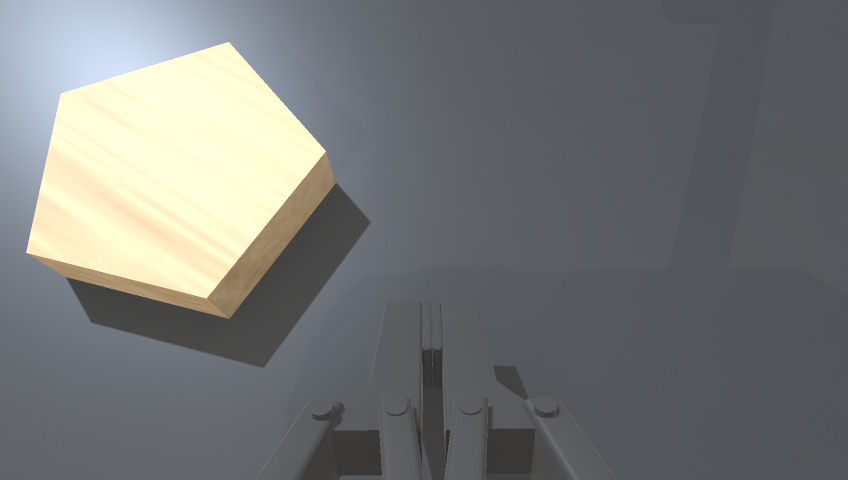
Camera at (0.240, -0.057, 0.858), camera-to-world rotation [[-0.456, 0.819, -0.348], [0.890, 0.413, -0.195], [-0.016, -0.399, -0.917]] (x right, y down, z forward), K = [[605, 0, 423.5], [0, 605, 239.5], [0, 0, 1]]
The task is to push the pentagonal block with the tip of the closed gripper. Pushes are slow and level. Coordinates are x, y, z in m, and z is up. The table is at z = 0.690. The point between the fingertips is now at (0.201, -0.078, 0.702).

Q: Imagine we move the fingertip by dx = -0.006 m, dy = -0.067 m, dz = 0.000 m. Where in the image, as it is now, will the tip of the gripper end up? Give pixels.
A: (237, 202)

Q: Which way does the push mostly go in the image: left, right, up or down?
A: left

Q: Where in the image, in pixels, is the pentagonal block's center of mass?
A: (183, 176)

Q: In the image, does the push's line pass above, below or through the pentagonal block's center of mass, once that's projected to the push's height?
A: Through it

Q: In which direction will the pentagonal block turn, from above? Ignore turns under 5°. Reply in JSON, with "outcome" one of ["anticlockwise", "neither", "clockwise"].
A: {"outcome": "neither"}

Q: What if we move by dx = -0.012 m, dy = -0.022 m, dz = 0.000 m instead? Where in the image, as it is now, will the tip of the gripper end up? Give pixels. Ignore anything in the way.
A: (382, 249)

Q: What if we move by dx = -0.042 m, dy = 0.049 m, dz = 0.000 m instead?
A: (661, 266)
